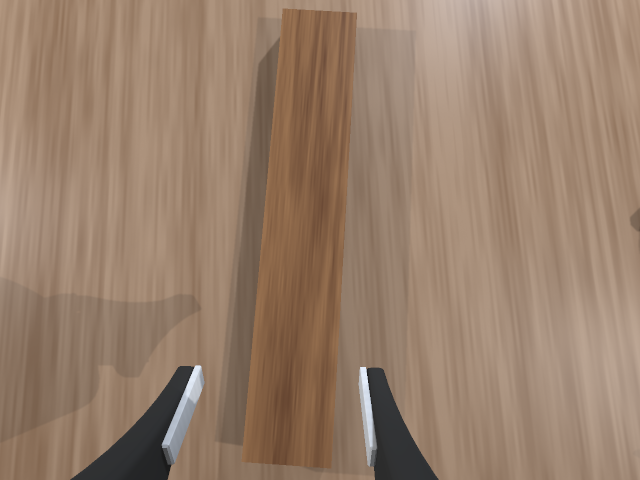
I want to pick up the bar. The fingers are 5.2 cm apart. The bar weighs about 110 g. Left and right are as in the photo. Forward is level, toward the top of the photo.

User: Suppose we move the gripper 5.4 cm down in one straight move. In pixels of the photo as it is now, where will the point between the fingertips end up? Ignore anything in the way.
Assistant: (293, 347)

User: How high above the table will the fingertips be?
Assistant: 2.6 cm

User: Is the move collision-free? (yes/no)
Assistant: yes

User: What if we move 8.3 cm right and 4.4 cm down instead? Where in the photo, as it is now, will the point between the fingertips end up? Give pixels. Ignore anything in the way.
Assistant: (472, 351)

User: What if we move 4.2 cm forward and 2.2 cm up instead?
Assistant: (274, 239)

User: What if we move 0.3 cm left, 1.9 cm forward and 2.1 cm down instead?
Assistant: (280, 311)

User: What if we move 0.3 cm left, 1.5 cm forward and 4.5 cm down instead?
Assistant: (287, 318)
